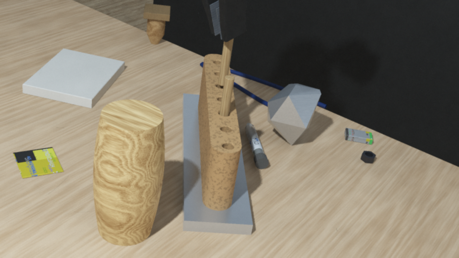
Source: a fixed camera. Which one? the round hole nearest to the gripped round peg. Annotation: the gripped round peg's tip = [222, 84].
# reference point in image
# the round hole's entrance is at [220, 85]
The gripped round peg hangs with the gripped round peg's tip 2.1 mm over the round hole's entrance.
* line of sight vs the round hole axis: 63°
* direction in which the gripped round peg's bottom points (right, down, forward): [-0.14, 0.85, 0.51]
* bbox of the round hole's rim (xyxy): [215, 83, 226, 88]
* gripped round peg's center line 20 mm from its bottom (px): [225, 64]
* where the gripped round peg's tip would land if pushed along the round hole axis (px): [221, 86]
